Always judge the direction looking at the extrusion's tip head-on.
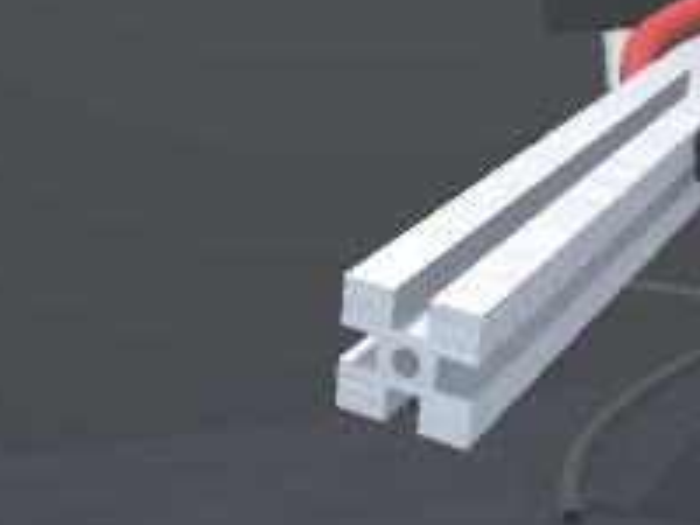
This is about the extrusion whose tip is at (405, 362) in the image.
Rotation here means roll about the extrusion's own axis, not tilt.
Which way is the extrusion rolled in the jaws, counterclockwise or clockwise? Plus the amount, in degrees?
clockwise, 14°
